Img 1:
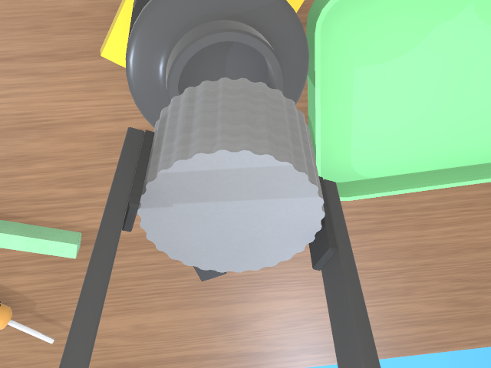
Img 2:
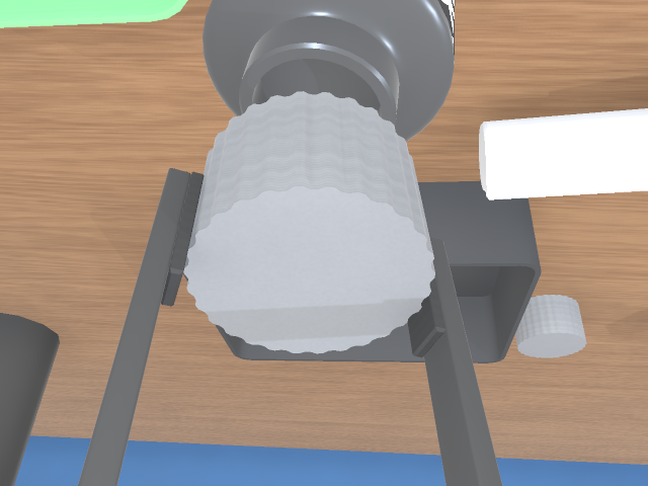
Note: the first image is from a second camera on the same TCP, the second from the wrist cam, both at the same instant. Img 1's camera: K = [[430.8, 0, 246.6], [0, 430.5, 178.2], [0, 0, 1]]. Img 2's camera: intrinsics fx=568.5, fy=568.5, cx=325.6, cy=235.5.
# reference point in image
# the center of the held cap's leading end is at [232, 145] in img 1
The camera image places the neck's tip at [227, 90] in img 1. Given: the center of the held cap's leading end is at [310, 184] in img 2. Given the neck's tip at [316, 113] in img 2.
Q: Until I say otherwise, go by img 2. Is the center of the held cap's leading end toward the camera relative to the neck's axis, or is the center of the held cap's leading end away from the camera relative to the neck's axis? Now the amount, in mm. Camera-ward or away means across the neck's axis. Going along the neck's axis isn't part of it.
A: Toward, 5 mm
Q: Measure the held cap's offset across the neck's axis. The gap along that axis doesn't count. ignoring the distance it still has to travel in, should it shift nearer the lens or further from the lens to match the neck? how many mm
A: further from the lens, 5 mm
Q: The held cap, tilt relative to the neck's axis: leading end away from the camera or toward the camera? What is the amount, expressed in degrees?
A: Away, 11.0 deg
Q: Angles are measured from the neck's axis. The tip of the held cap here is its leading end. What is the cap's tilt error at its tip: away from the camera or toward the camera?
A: The tip is off by 11.0° away from the camera.
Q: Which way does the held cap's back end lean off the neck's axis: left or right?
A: Right
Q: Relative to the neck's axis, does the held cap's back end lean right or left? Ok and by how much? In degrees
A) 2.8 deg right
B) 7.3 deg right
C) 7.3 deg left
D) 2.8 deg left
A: B
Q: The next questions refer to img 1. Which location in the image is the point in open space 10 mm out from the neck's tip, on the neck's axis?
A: [232, 103]
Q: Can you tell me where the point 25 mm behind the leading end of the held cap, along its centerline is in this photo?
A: [231, 213]
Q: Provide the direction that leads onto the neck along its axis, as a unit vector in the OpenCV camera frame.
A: [-0.18, -0.56, 0.81]
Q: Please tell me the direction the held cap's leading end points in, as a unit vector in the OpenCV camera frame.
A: [-0.02, -0.70, 0.72]
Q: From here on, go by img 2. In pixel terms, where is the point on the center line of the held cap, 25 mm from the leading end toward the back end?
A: [310, 273]
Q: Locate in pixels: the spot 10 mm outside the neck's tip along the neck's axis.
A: [310, 142]
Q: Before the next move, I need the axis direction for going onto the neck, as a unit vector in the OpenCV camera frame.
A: [0.14, -0.80, 0.59]
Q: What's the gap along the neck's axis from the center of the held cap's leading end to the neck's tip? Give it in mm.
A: 27 mm
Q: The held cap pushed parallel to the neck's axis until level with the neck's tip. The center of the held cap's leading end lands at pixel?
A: [327, 99]
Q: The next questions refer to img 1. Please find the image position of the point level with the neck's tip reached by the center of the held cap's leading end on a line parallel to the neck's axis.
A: [219, 105]
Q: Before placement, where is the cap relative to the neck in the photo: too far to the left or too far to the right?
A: It's too far to the left.
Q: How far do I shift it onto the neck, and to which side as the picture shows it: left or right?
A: 4 mm to the right
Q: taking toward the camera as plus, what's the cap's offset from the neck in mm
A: -4 mm
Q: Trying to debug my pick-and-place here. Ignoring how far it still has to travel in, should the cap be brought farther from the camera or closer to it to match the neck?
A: Closer
